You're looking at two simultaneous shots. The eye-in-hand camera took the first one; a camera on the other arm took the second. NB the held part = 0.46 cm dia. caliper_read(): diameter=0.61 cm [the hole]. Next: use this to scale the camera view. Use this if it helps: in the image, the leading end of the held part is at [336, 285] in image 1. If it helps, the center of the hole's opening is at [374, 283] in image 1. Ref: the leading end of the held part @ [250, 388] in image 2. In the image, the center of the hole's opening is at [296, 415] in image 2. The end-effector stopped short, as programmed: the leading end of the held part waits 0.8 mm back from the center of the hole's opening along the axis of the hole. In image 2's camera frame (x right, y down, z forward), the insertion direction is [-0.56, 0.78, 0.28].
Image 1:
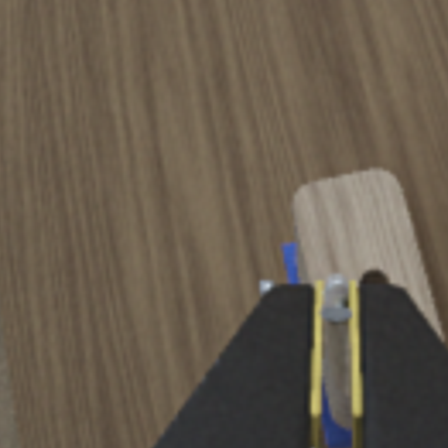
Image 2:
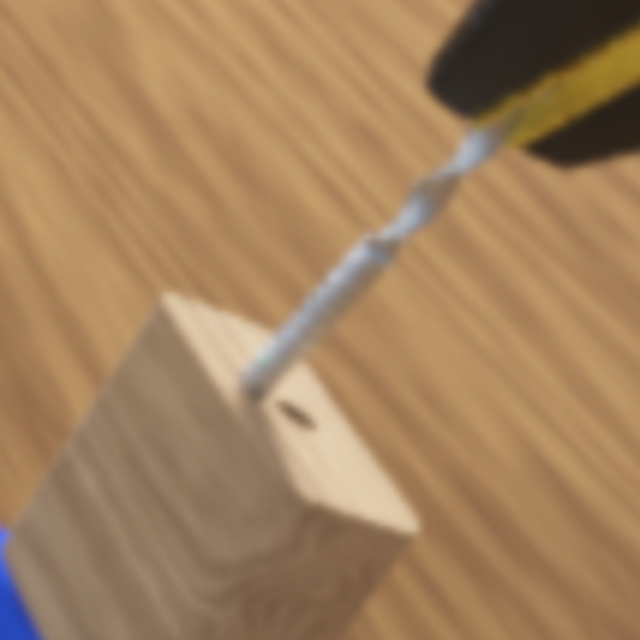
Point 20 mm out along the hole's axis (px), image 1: [380, 252]
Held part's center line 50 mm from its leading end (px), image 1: [336, 305]
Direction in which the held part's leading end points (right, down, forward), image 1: [0.00, 0.13, 0.99]
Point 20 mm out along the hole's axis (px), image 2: [382, 289]
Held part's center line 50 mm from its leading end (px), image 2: [492, 129]
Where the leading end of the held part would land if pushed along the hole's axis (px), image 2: [246, 393]
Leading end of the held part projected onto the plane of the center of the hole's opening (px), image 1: [336, 286]
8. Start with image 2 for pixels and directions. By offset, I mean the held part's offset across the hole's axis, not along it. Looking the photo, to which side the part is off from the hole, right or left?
Left
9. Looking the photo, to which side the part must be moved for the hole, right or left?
Right
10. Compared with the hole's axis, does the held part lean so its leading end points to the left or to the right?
Left
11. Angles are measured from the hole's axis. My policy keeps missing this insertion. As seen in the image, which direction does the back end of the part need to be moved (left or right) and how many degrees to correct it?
Left, 8 degrees
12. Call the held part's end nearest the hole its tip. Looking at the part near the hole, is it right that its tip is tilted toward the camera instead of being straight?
No
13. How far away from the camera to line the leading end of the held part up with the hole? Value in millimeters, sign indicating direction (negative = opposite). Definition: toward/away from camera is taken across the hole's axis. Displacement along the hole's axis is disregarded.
3.9
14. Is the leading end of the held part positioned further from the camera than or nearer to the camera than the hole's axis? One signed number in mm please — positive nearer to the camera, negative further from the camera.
3.9
